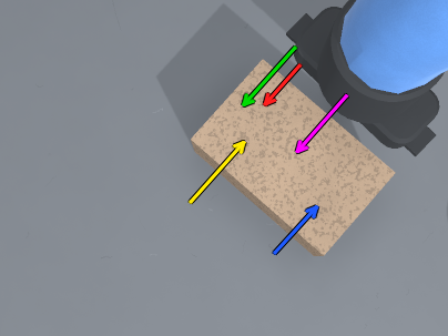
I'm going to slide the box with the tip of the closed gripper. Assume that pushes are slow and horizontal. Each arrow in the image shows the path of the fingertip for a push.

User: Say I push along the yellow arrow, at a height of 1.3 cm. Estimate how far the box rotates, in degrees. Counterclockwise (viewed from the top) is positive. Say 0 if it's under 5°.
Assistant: -21
